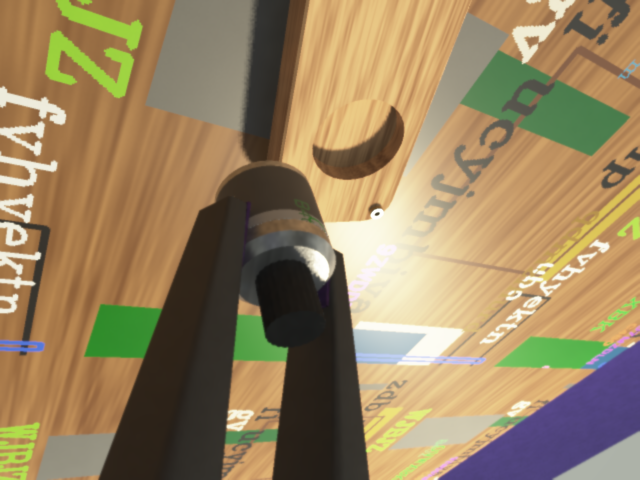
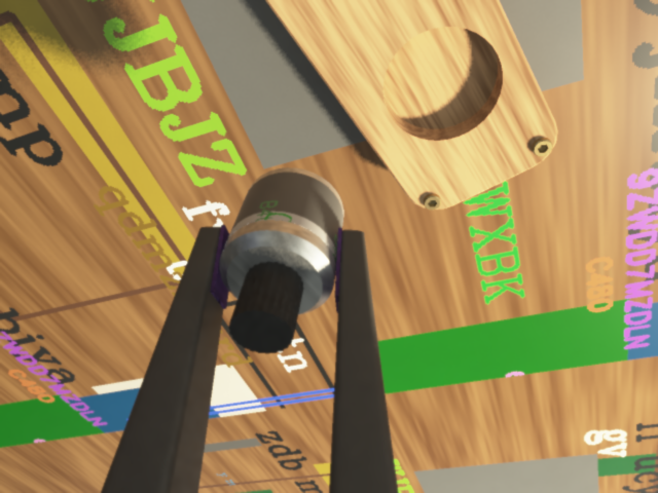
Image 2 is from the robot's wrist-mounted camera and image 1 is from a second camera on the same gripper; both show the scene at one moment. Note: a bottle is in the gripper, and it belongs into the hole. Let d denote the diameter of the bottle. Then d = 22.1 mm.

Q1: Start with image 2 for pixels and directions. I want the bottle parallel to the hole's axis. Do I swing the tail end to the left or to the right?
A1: right

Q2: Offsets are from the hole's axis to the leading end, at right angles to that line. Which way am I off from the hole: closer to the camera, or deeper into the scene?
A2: Deeper into the scene.

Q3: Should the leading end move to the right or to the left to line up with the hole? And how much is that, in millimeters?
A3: right, 35 mm

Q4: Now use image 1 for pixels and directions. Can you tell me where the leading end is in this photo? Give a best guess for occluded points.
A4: (262, 195)

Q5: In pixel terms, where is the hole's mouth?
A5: (358, 142)

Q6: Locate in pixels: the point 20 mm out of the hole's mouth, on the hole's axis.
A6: (380, 184)

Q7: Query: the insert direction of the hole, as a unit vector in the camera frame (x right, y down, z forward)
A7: [-0.26, -0.71, 0.66]

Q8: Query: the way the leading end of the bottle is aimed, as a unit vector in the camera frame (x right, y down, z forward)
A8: [-0.24, -0.69, 0.68]

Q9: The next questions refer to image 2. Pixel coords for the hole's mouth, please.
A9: (442, 87)

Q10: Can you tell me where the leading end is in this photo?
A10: (295, 205)

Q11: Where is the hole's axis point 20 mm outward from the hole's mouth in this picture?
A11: (451, 123)

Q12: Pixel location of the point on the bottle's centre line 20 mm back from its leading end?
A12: (279, 264)

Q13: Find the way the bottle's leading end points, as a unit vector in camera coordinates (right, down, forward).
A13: [0.10, -0.63, 0.77]

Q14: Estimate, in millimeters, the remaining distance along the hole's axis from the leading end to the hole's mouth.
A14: 32 mm

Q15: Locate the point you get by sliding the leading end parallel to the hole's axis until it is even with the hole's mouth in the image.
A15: (309, 138)

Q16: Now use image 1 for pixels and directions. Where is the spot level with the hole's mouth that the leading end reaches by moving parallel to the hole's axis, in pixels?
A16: (242, 118)
